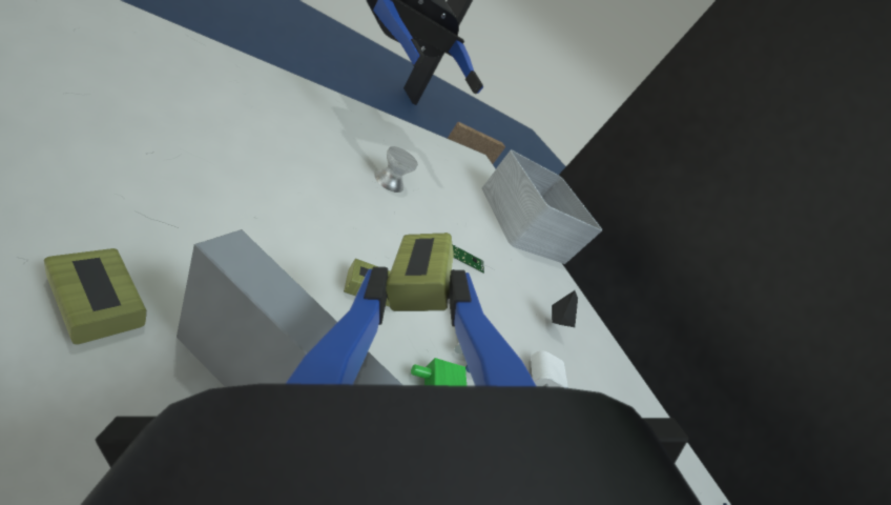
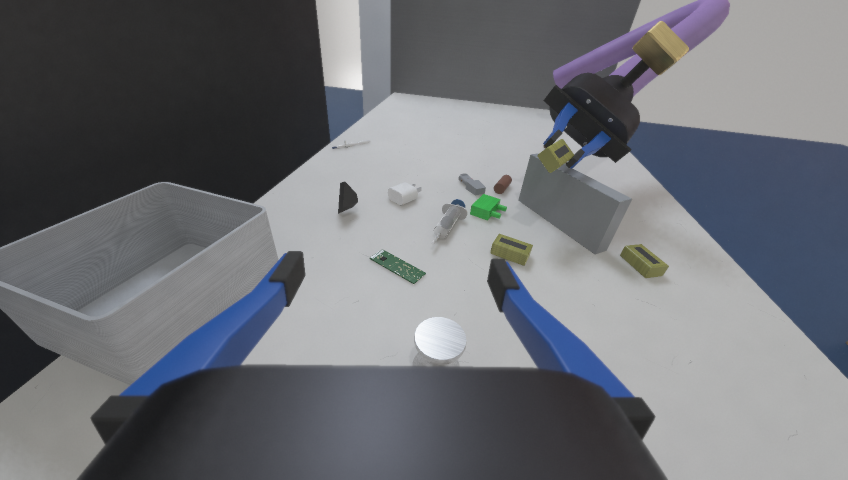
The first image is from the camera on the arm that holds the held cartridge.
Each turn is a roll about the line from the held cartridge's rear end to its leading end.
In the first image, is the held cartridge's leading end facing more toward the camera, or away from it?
away
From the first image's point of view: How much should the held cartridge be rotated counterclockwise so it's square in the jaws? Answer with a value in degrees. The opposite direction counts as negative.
-10.1
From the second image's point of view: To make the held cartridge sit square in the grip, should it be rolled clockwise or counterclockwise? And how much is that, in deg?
10.1° counterclockwise
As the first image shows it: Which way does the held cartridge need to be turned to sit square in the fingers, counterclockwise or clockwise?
clockwise
